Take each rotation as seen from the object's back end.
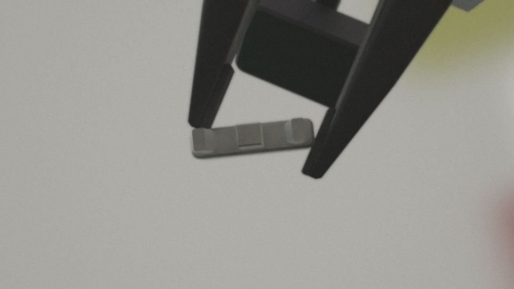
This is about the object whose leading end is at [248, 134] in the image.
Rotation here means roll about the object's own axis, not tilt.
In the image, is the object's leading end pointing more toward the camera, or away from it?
Toward
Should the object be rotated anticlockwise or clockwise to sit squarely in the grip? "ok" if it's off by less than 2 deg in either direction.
Anticlockwise
